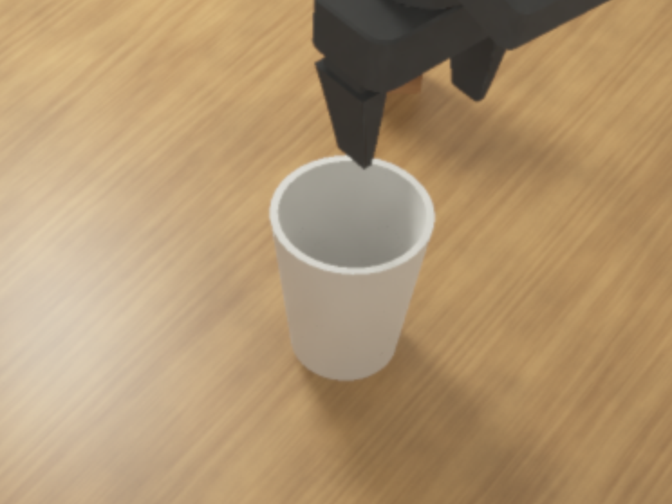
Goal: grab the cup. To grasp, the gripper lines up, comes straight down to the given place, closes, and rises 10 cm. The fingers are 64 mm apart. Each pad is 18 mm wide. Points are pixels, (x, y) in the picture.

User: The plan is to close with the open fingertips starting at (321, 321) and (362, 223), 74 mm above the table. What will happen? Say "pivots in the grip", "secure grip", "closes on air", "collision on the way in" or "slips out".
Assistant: secure grip
